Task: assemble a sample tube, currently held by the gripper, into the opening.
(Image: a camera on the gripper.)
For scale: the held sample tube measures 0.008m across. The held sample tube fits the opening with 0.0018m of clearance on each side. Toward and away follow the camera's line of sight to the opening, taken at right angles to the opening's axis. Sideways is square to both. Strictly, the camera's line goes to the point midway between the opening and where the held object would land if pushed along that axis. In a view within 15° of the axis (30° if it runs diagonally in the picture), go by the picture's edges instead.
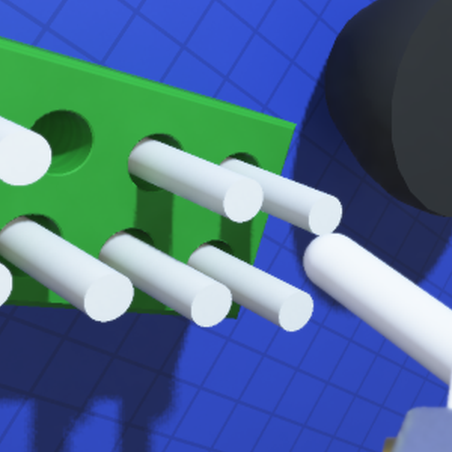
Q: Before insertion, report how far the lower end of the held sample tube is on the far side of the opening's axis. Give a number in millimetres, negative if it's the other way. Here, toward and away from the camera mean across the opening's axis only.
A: 9
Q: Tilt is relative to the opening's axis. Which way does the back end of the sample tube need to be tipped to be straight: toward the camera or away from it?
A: The back end needs to be tipped toward the camera.
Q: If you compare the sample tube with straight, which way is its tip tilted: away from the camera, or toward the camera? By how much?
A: Toward the camera, 10 degrees
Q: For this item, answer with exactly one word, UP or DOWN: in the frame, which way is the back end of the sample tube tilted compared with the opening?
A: DOWN
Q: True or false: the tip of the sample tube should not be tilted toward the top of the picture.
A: True
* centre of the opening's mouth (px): x=61, y=143
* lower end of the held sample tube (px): x=314, y=248
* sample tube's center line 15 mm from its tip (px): x=384, y=299
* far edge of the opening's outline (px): x=89, y=155
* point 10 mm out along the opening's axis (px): x=87, y=155
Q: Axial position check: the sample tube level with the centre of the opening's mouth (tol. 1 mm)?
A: no
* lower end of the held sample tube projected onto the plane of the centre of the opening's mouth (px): x=105, y=154
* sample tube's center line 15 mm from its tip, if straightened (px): x=383, y=278
